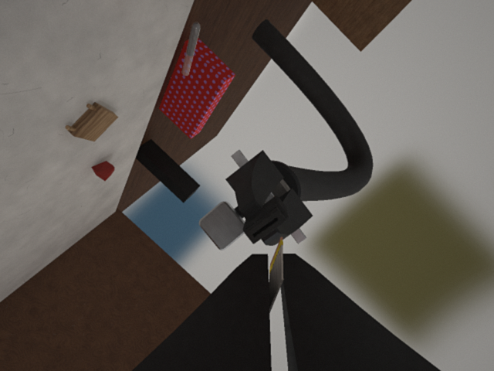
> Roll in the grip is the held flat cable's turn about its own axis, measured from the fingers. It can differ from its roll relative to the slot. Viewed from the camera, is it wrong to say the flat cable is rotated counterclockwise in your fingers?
Yes
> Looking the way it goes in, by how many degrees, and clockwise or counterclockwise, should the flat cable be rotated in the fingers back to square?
It should be rotated 22° counterclockwise back to square.
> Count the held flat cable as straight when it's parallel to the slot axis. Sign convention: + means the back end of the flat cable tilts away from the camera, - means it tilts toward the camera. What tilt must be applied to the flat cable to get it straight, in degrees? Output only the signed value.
+3
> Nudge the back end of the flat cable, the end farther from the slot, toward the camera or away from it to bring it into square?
Away from it
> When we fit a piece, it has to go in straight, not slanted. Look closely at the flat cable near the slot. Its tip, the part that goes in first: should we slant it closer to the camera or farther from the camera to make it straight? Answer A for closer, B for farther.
A
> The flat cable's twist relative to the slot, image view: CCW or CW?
CCW
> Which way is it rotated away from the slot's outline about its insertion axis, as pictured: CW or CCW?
CCW
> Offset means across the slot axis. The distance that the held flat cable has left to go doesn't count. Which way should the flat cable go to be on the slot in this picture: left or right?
left
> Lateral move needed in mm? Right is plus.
-5.0 mm
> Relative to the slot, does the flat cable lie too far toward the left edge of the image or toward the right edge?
It lies too far toward the right edge.
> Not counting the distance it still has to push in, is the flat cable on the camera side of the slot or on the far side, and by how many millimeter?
On the far side, 7.5 mm.
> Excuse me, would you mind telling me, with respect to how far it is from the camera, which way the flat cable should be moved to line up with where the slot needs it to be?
Nearer the camera
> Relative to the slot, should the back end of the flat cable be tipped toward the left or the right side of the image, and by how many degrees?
Toward the right side, 2 degrees
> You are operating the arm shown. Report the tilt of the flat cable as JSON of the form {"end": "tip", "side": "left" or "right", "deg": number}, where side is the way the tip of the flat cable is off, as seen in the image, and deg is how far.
{"end": "tip", "side": "right", "deg": 2}
